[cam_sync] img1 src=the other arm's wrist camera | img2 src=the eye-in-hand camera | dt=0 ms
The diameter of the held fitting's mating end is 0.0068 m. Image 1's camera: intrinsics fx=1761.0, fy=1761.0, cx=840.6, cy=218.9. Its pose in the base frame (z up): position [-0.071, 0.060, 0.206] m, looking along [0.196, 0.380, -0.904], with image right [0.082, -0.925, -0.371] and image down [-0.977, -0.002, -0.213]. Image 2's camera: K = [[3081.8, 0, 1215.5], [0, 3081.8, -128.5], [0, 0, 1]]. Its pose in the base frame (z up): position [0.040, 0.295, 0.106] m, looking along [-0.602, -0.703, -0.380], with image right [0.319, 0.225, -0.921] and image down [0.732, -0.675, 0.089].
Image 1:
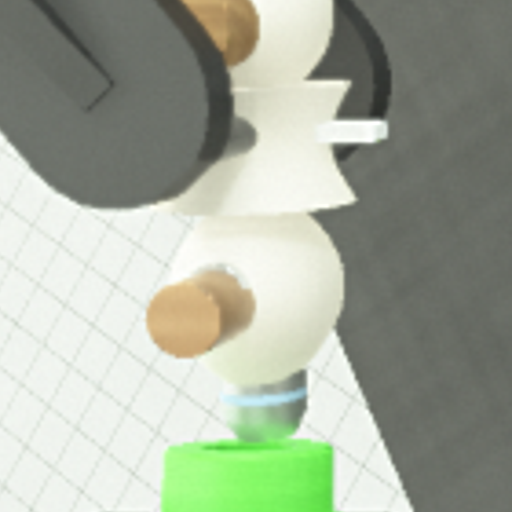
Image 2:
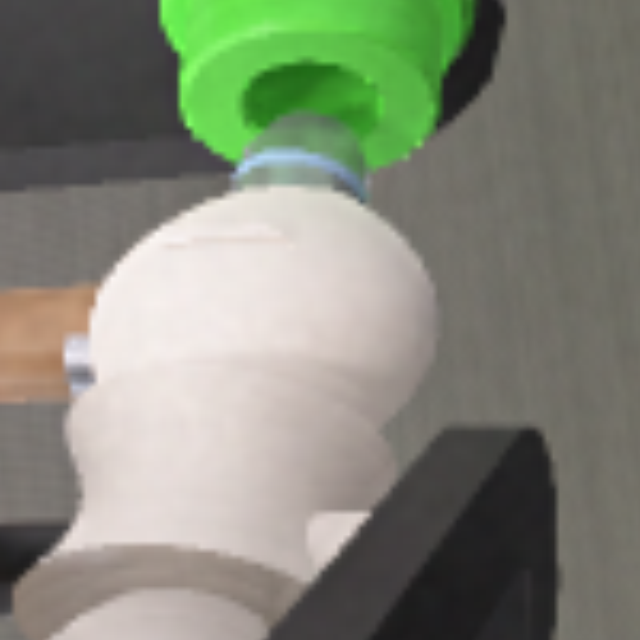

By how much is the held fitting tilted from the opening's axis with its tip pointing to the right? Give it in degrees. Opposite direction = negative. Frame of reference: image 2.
8
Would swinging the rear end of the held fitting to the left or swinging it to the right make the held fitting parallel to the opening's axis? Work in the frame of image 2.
Right
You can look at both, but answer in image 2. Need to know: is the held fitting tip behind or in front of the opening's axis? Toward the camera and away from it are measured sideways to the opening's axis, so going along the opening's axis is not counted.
Behind
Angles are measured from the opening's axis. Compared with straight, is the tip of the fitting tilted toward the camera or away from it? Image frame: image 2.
The tip is tilted 3° toward the camera.
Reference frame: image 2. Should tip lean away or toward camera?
away
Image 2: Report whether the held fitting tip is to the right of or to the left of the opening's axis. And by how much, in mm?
0.3 mm right
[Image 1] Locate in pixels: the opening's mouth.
(249, 446)
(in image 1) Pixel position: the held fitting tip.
(266, 434)
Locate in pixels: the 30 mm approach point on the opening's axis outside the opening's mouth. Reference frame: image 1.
(255, 83)
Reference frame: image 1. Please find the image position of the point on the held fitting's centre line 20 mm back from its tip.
(253, 193)
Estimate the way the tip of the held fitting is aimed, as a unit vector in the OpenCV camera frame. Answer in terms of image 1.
[0.01, 0.99, 0.13]
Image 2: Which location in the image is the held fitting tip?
(314, 138)
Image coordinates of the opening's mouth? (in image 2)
(311, 106)
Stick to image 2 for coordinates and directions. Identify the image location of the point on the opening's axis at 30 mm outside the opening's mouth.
(273, 611)
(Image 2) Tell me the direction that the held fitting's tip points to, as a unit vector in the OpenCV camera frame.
[0.01, -0.75, 0.67]
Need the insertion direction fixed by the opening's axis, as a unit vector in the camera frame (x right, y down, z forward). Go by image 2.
[-0.14, -0.74, 0.66]
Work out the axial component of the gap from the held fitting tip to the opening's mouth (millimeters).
1.0
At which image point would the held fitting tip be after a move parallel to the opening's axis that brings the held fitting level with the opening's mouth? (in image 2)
(315, 124)
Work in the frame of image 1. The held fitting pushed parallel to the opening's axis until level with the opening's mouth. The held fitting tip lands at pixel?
(266, 446)
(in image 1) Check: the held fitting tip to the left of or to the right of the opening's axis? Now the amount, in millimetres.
1.3 mm right
